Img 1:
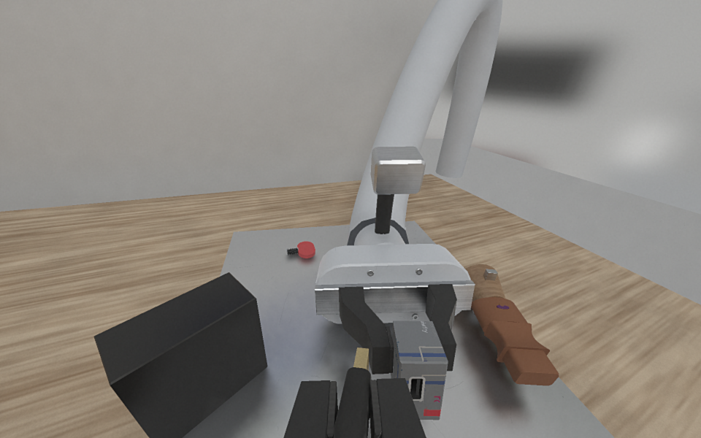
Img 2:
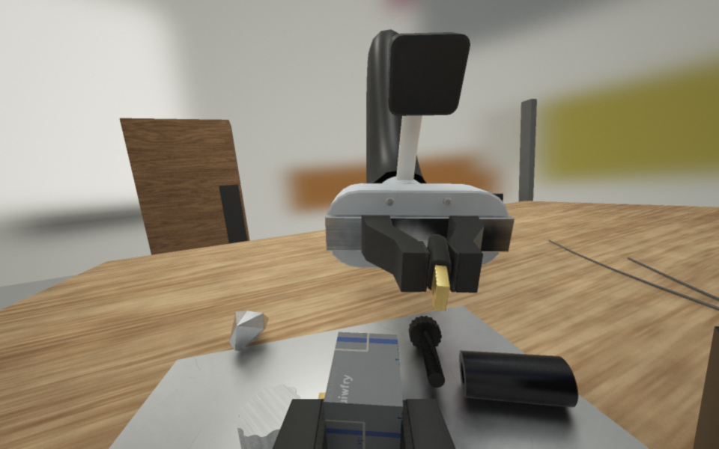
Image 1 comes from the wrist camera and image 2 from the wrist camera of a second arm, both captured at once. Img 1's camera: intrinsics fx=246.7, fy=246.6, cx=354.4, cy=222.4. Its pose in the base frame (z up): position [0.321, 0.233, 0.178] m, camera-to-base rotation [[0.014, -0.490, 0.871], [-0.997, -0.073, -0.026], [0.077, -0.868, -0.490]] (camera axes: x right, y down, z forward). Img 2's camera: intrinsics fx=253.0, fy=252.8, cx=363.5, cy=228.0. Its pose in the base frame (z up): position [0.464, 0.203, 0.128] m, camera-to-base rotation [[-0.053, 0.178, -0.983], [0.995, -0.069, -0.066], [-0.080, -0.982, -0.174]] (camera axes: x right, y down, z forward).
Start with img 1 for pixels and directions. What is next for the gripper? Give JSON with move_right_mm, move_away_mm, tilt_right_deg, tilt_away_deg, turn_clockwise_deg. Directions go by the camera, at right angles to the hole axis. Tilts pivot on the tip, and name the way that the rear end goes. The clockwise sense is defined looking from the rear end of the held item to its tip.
{"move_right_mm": 20.2, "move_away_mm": 27.2, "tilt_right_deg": 6, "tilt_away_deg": 10, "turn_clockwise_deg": 0}

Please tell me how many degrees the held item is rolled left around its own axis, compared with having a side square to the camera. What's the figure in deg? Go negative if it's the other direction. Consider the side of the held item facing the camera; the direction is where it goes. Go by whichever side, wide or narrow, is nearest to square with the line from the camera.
7

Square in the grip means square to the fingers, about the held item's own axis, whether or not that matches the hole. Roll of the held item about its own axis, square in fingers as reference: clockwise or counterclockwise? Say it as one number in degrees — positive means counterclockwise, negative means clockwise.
-1

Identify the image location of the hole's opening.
(416, 389)

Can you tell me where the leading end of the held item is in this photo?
(362, 361)

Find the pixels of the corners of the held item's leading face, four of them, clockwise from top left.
(357, 347), (368, 348), (368, 376), (357, 374)

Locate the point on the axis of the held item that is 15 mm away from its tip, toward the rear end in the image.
(357, 395)

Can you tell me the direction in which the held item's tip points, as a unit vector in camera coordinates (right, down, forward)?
[0.14, -0.17, 0.98]

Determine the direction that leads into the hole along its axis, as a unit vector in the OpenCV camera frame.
[0.02, -0.32, 0.95]

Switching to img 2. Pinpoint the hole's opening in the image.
(373, 364)

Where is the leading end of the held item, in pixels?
(441, 299)

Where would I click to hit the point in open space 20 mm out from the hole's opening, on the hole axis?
(374, 326)

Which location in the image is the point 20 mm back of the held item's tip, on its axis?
(437, 265)

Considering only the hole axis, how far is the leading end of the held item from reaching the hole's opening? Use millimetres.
8 mm

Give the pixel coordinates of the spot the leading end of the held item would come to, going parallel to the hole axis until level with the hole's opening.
(446, 313)

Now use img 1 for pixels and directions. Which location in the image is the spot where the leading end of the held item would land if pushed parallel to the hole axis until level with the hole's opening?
(362, 345)

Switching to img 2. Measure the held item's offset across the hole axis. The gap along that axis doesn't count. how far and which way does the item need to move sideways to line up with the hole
27 mm left

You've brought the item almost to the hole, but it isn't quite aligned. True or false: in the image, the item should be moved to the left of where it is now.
True
